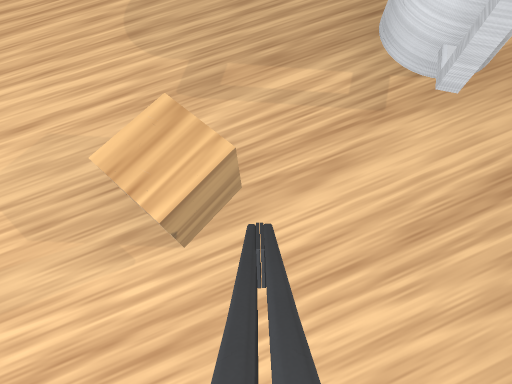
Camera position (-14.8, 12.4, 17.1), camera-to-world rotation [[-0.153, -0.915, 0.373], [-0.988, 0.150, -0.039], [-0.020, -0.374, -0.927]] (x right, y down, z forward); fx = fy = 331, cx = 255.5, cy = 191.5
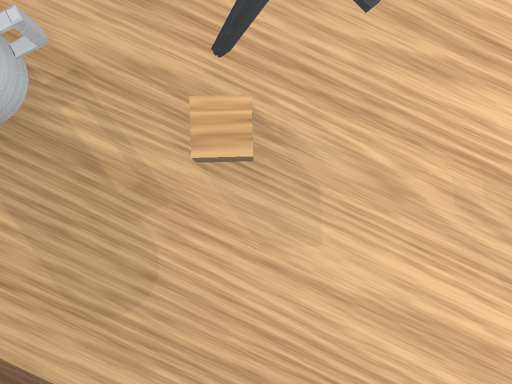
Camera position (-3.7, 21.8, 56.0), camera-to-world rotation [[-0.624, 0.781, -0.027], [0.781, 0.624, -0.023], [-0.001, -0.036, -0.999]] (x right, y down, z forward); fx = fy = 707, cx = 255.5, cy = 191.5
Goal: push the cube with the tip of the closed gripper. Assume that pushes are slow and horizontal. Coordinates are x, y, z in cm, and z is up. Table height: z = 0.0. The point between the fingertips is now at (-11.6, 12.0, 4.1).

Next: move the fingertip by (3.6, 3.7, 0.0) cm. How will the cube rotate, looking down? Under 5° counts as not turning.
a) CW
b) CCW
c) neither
a

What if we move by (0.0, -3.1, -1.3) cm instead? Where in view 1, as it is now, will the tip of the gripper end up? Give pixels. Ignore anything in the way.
(330, 234)

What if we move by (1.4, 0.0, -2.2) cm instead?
(255, 220)

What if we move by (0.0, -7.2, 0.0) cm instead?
(433, 211)

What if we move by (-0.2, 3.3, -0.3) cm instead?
(181, 258)
